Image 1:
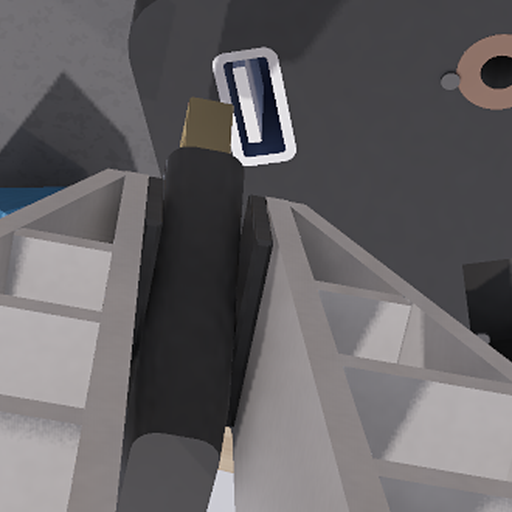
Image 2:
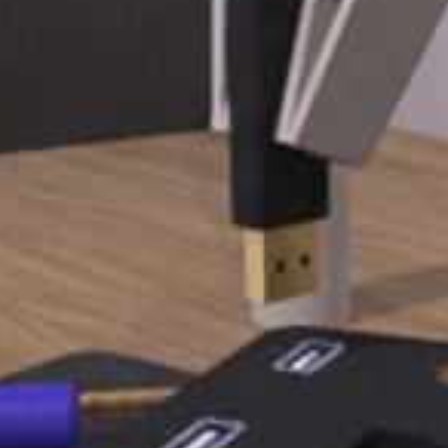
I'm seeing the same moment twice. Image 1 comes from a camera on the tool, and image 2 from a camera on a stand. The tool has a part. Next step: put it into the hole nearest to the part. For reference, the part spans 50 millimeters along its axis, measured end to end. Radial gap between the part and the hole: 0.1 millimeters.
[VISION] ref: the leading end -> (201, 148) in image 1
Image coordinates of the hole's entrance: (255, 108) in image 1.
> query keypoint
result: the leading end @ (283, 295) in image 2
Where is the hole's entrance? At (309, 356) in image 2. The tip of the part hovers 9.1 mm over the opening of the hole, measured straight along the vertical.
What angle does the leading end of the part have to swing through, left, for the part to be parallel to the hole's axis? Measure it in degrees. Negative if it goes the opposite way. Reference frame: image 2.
0
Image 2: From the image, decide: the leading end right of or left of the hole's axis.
left
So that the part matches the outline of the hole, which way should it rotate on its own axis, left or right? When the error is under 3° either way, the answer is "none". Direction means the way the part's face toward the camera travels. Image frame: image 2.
right
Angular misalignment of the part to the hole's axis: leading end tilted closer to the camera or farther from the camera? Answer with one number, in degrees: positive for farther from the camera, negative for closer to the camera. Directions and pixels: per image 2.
-1
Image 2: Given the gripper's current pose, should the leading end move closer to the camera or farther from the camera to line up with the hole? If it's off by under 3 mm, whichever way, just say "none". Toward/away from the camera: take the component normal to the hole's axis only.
closer
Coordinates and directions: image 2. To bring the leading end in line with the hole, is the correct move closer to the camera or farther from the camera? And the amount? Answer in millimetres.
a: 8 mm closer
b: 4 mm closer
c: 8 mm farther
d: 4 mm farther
b
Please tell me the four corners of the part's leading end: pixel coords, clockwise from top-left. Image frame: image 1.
(190, 95), (234, 103), (212, 199), (170, 191)
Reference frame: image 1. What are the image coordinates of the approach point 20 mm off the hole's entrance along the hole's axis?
(249, 220)
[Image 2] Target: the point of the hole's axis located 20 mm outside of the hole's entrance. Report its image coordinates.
(306, 233)
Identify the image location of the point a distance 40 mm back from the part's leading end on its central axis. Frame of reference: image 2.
(278, 36)
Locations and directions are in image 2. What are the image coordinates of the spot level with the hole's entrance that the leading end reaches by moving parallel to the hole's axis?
(284, 349)
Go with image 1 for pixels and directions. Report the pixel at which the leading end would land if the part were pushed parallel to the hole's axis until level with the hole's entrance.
(206, 101)
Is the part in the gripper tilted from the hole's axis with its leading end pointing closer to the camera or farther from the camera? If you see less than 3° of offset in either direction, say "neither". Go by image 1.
neither
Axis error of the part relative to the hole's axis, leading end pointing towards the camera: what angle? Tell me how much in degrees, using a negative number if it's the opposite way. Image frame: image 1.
-1
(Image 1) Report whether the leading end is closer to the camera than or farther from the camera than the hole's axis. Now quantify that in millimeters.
0 mm
